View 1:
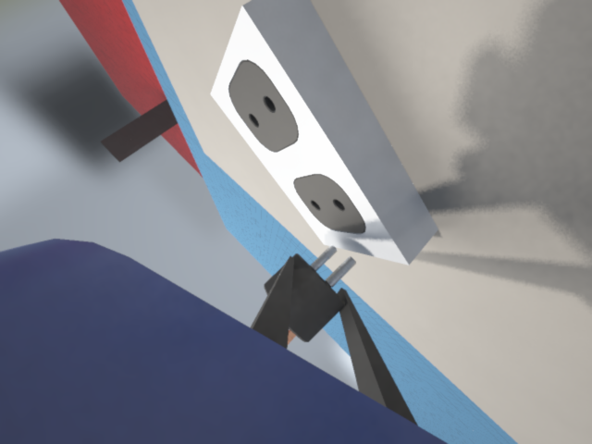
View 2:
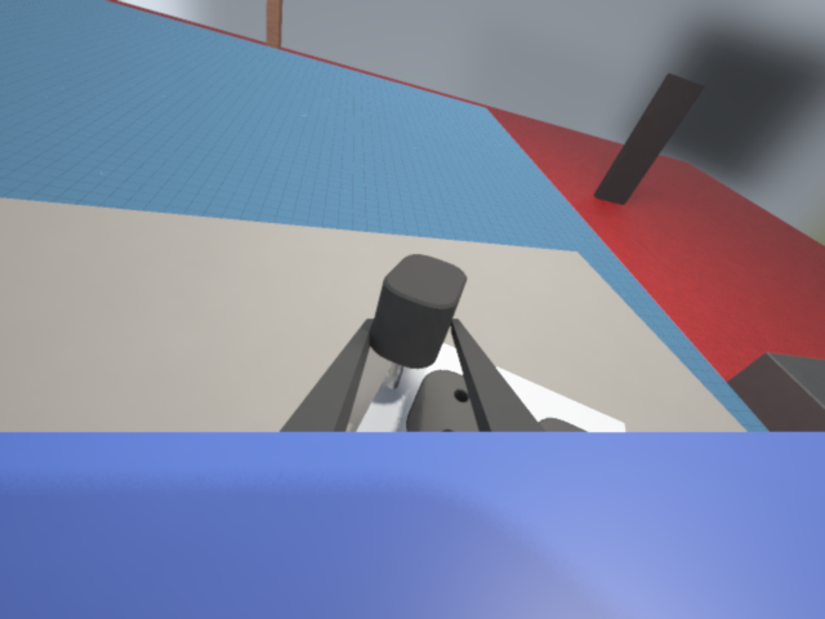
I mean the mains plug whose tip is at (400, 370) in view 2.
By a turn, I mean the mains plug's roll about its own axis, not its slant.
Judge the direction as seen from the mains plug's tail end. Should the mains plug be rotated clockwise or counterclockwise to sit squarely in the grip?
counterclockwise
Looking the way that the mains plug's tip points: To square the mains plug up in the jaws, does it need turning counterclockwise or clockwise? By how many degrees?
counterclockwise, 16°
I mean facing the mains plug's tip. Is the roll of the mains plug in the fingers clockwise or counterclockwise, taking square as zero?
counterclockwise
